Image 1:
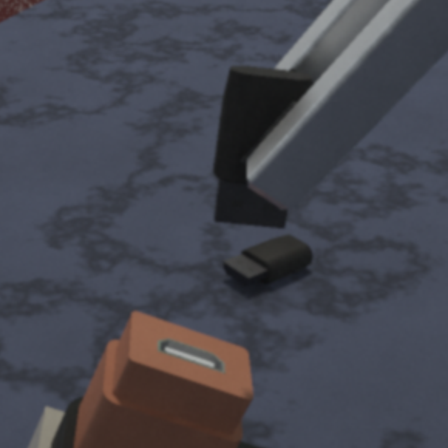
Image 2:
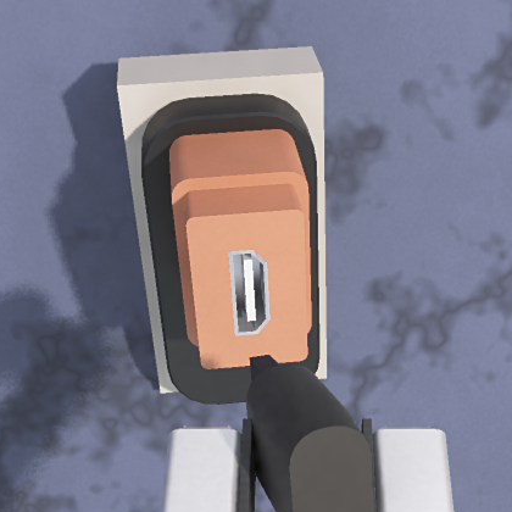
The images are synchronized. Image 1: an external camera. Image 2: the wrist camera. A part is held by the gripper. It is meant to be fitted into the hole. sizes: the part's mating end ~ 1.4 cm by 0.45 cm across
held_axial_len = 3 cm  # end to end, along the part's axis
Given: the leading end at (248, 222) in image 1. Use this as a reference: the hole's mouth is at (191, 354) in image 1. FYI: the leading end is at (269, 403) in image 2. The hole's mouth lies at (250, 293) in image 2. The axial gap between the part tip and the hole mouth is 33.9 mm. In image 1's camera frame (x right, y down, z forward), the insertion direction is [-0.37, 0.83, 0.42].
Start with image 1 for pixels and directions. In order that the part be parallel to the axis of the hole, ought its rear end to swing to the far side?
no
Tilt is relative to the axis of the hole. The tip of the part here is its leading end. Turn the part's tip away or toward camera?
away
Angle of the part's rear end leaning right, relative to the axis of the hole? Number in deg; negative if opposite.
-17.0
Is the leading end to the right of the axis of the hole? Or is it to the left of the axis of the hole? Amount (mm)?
1.7 mm left
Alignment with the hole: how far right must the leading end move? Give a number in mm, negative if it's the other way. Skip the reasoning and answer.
+1.7
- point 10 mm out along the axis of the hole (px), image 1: (209, 317)
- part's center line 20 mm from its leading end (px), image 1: (263, 124)
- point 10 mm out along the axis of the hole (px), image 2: (255, 324)
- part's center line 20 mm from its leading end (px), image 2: (308, 458)
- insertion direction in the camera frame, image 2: [-0.13, -0.63, 0.77]
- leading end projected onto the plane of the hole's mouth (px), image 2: (249, 283)
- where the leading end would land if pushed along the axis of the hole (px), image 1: (183, 351)
